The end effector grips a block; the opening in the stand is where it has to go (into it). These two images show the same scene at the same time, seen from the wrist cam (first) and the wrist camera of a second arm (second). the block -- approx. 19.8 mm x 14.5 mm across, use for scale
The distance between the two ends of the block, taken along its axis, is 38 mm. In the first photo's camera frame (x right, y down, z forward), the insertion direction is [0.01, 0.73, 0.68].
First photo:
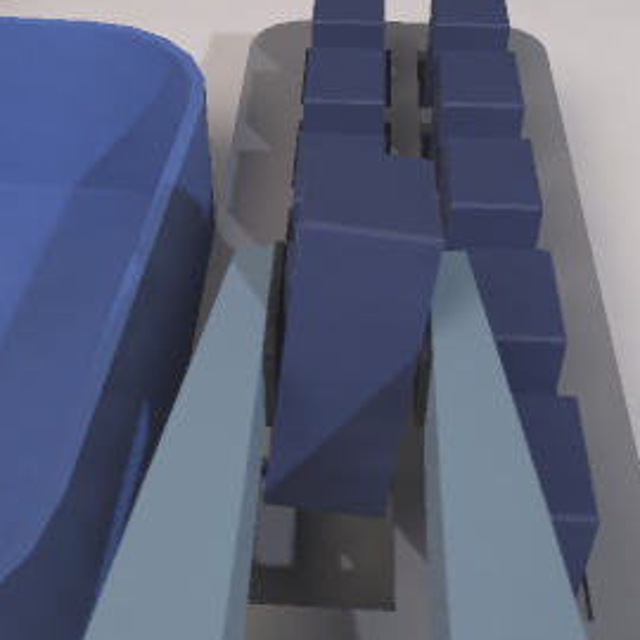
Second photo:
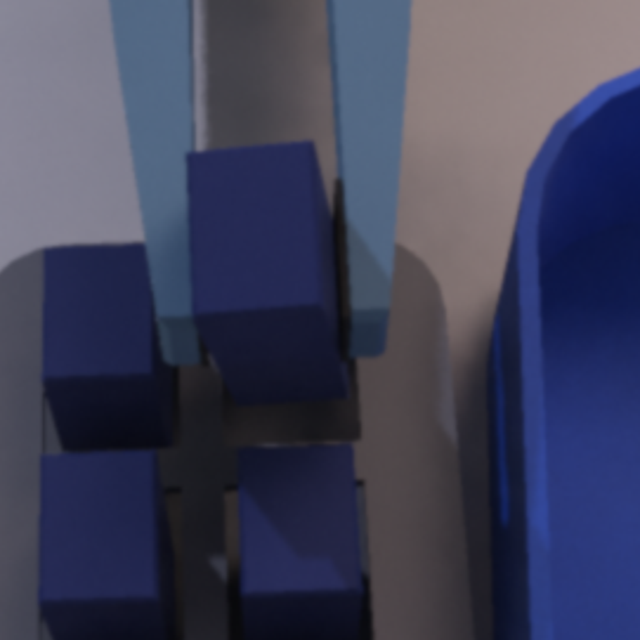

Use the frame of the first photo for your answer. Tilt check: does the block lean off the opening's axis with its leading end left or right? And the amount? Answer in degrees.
Left, 7°

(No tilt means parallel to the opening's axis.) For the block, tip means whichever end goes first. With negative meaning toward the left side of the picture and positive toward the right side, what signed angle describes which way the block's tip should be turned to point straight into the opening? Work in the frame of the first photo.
+7°

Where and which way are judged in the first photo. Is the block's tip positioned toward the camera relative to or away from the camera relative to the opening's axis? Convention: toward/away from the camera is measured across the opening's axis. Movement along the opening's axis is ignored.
Away

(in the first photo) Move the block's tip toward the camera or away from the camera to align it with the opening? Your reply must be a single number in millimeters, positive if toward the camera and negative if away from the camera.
1

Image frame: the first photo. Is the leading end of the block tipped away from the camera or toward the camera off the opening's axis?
Toward

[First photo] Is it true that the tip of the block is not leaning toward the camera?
No

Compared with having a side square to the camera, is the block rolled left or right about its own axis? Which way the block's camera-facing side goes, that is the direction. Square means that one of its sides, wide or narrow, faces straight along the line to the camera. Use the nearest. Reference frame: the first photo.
Right
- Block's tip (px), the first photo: (324, 460)
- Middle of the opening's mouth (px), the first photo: (324, 529)
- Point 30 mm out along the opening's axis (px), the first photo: (327, 370)
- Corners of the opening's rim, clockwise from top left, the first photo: (261, 456), (394, 462), (395, 611), (245, 603)
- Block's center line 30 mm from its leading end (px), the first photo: (360, 255)
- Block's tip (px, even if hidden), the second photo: (289, 330)
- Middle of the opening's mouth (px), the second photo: (288, 363)
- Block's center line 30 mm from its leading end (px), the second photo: (262, 253)
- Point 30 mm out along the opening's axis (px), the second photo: (288, 253)
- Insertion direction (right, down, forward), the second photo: [0.02, 0.40, 0.92]
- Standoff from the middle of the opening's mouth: 12 mm
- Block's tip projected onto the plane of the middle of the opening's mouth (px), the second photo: (289, 372)
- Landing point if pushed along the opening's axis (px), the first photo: (323, 520)

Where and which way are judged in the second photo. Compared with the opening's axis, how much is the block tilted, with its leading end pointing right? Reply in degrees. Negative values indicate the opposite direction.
6

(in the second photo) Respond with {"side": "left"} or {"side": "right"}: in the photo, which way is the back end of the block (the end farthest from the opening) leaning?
{"side": "left"}

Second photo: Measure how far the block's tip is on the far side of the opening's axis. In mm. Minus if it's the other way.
-1

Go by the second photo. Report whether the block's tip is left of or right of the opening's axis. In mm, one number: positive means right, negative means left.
0
